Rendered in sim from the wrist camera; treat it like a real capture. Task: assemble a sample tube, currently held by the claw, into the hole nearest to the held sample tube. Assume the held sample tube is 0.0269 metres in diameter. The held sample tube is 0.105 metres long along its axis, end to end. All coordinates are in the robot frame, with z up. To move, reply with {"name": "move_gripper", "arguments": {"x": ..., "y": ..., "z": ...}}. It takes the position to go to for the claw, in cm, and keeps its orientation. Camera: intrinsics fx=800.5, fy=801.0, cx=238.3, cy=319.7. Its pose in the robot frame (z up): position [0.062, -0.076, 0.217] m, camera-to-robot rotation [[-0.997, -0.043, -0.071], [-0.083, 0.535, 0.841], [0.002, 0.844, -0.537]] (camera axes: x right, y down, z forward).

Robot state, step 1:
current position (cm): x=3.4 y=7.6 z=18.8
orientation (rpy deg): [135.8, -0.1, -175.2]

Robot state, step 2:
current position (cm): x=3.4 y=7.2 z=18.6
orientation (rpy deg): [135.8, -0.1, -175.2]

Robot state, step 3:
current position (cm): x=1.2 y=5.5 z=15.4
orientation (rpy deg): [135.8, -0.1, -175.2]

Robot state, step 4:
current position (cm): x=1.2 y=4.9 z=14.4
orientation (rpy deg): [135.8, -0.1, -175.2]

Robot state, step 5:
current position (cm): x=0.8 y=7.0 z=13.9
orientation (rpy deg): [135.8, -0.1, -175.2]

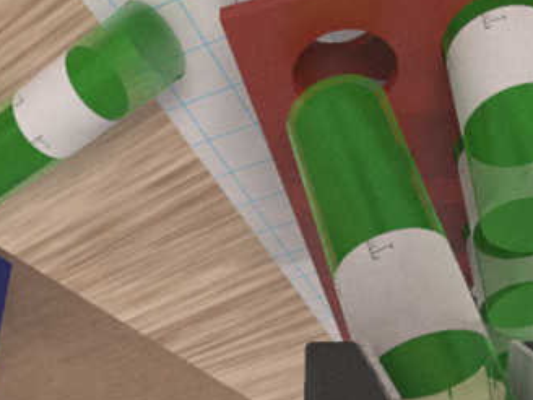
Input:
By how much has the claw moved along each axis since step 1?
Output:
x=-2.6 y=-0.6 z=-4.9
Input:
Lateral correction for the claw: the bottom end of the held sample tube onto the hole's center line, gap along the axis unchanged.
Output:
{"name": "move_gripper", "arguments": {"x": 0.6, "y": 6.6, "z": 13.9}}
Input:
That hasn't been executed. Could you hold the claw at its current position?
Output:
{"name": "move_gripper", "arguments": {"x": 0.8, "y": 7.0, "z": 13.9}}
